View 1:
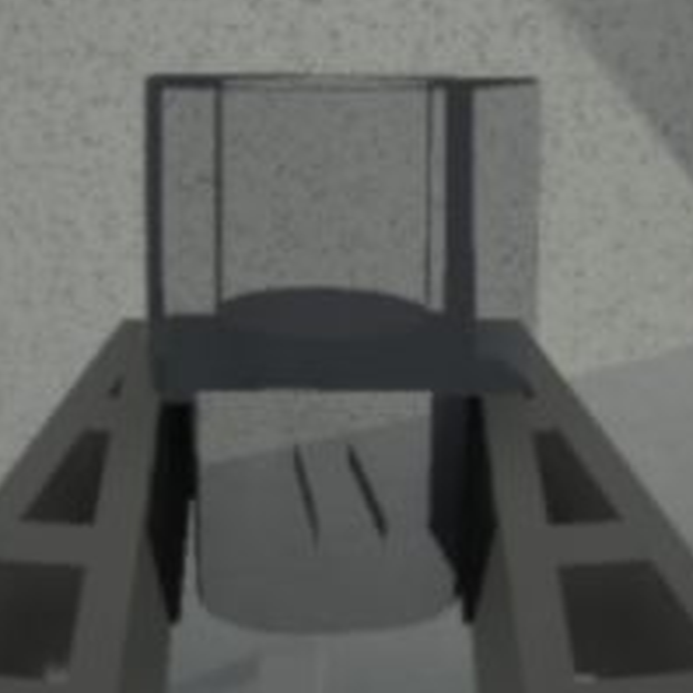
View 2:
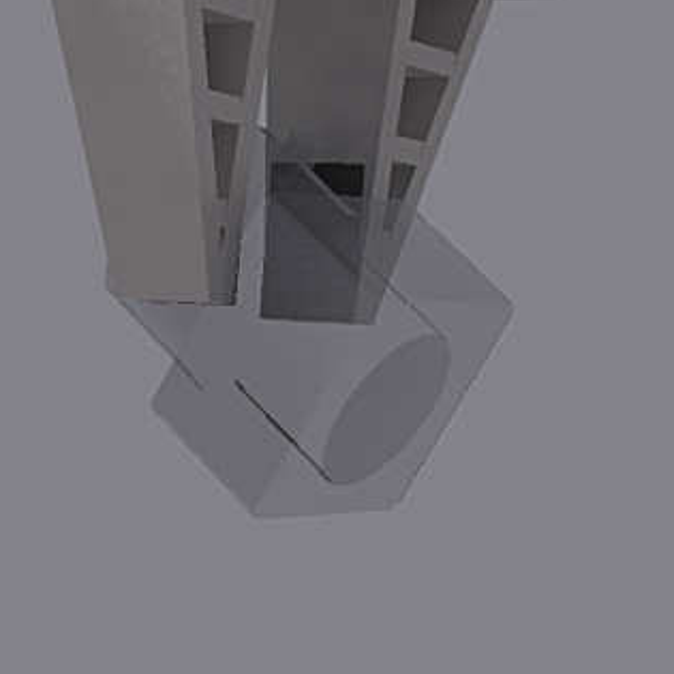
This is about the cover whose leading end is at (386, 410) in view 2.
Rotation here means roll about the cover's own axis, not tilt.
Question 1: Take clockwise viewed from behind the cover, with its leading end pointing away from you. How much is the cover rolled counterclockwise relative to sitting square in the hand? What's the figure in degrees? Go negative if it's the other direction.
-6
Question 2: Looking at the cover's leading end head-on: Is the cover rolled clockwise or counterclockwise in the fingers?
counterclockwise
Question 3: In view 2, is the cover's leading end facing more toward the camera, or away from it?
toward
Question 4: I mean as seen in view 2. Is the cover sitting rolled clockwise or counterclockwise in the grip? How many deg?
counterclockwise, 6°
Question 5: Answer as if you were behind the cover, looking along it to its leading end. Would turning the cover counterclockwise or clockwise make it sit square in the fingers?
counterclockwise
